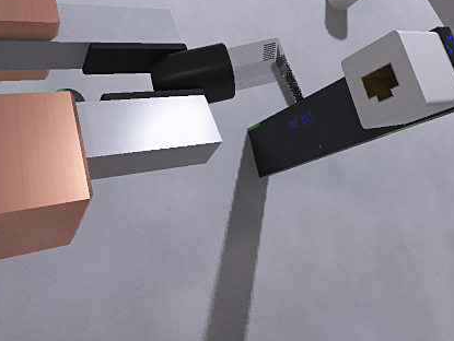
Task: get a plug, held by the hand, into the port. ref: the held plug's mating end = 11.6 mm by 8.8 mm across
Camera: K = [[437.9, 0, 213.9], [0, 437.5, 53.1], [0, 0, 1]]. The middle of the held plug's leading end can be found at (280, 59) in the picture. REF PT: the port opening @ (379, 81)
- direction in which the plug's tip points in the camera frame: [0.97, -0.21, 0.11]
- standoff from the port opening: 32.4 mm
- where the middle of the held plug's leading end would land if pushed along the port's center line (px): (359, 58)
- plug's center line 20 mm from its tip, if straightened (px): (220, 59)
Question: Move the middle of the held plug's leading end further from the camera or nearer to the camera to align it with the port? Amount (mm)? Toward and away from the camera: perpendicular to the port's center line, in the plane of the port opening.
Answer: 7.1 mm nearer
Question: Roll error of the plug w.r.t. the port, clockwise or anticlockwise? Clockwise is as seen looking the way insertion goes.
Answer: anticlockwise
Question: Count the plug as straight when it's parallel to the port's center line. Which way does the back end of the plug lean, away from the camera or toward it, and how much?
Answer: Away from the camera, 25 degrees.
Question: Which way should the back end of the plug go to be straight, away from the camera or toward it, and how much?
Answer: Toward the camera, 25 degrees.
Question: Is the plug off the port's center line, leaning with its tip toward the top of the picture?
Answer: yes
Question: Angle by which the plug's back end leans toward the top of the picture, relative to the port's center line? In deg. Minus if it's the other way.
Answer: -11
